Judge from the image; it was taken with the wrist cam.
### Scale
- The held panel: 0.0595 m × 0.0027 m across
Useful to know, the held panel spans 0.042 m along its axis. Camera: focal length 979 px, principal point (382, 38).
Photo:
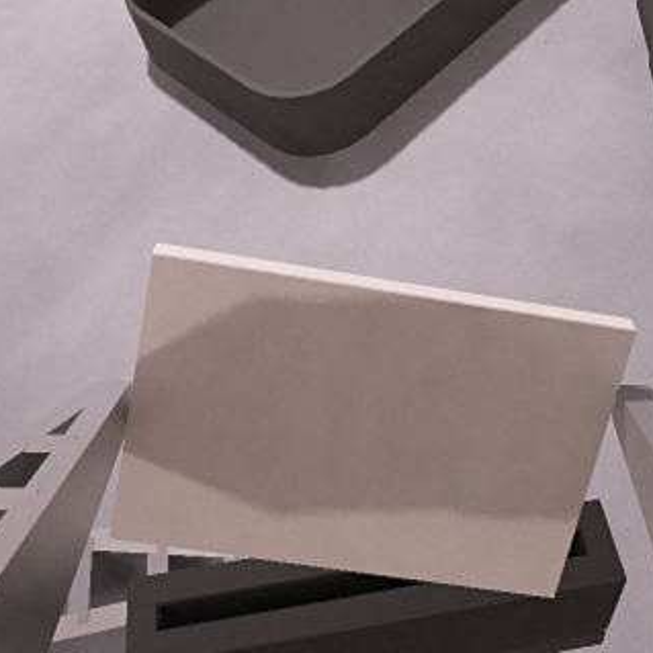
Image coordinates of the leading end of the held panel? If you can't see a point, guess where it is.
(335, 562)
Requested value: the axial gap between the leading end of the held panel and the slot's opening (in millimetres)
7.3 mm
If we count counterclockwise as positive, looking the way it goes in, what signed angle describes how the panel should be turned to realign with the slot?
10°
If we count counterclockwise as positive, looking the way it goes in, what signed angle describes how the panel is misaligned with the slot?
-10°
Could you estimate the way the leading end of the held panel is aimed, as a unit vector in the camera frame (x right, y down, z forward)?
[-0.20, 0.94, 0.27]
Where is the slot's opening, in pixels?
(377, 579)
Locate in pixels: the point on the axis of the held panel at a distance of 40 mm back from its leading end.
(396, 300)
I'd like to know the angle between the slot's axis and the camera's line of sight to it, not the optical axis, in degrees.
22°
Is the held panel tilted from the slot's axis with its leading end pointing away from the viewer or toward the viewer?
Toward
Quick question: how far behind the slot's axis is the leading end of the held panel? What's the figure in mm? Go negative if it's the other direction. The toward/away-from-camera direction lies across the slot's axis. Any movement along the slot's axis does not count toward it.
-0.5
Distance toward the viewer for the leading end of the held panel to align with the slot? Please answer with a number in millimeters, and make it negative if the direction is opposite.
-0.5
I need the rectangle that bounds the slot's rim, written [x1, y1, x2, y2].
[157, 531, 588, 630]
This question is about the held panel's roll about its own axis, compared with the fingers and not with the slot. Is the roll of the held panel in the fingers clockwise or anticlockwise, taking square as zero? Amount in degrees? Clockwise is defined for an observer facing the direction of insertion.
Anticlockwise, 2°
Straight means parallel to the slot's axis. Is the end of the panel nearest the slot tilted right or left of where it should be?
left
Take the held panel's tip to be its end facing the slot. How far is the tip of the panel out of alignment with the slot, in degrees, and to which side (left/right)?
12 degrees, left
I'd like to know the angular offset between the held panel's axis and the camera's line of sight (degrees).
46°
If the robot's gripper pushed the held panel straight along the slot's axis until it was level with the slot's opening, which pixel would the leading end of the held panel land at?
(337, 584)
